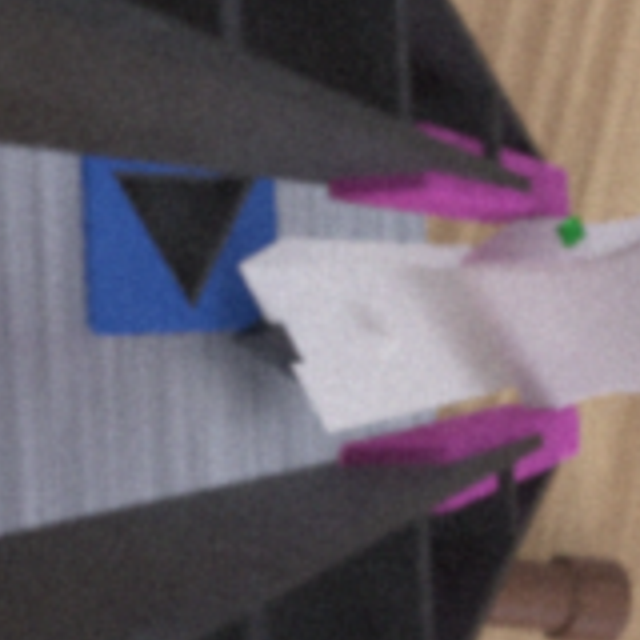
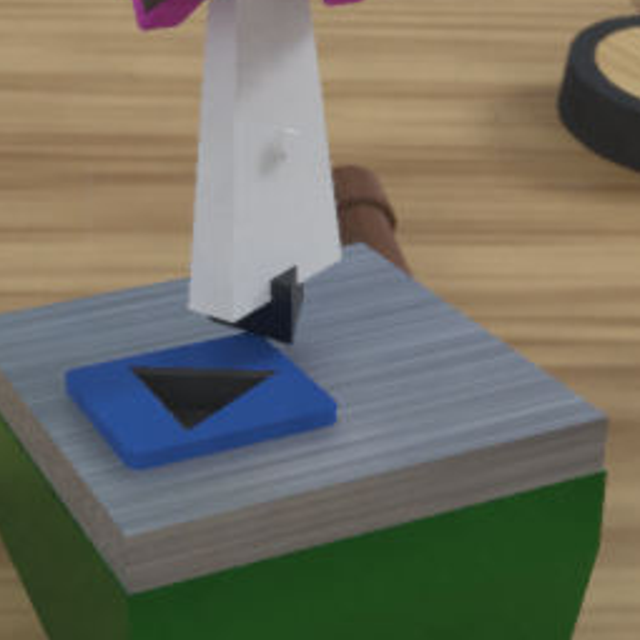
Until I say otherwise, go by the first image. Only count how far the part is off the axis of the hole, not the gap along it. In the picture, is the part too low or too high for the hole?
It's too low in the picture.
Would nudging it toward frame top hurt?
No
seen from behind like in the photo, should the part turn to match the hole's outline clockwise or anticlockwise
clockwise
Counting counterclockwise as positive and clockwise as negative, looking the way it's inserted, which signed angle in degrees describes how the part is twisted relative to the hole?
28°
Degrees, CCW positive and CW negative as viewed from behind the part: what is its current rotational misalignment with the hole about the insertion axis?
28°
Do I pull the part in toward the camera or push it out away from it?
Pull it in toward the camera, 11 mm.
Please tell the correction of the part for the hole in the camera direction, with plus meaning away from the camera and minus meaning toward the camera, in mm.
-11 mm
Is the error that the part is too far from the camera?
Yes
